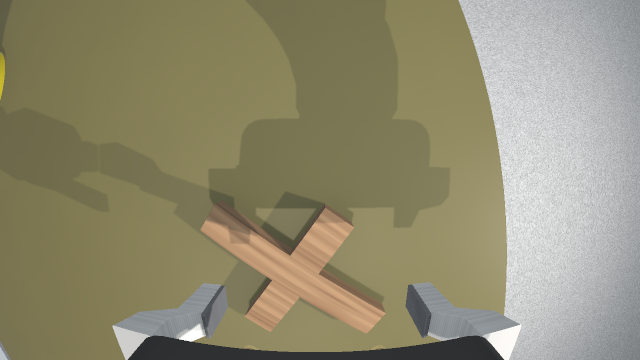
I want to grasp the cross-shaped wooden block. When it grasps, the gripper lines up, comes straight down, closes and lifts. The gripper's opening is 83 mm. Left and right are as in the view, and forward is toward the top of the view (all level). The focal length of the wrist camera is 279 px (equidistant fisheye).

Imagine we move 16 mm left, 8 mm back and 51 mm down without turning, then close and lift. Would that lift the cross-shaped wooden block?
Yes.
